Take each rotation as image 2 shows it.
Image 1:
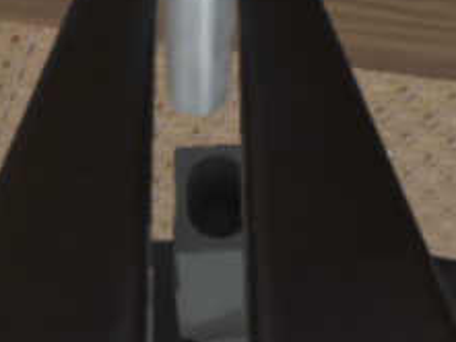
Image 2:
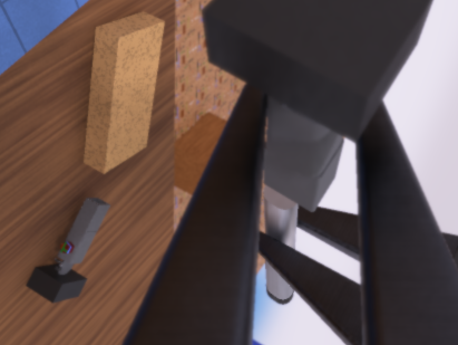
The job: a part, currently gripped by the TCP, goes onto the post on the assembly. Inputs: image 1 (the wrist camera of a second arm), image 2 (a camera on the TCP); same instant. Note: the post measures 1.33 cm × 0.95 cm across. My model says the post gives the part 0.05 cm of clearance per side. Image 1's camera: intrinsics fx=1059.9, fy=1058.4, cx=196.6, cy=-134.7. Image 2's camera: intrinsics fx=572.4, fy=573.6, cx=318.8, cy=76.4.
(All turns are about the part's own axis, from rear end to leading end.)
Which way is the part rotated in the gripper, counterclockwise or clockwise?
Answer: Clockwise
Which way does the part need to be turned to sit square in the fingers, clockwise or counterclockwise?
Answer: Counterclockwise
